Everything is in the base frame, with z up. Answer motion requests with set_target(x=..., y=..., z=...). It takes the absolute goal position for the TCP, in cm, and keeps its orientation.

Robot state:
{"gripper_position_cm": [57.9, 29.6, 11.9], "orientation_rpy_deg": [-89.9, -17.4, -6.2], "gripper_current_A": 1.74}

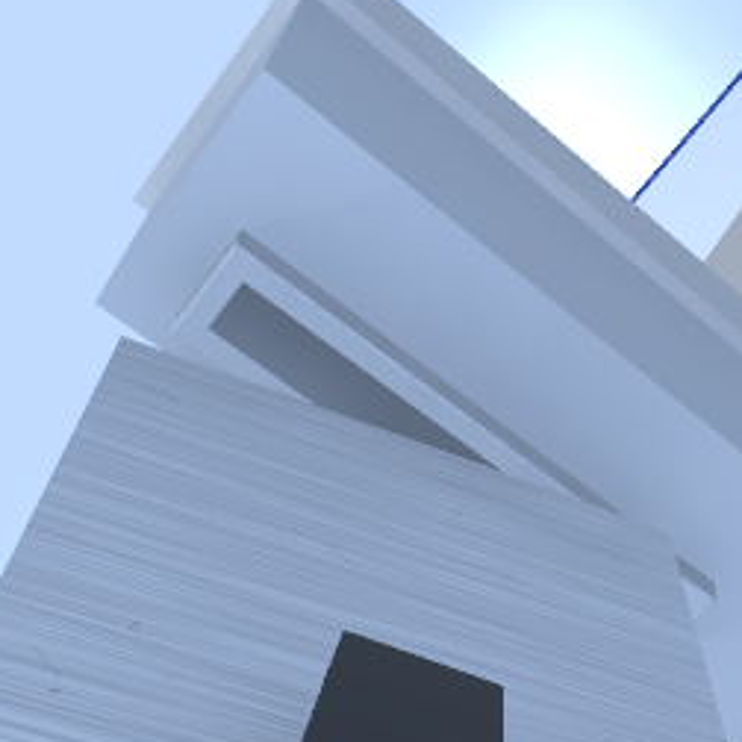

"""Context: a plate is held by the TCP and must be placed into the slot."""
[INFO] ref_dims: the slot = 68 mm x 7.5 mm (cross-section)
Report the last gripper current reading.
1.74 A
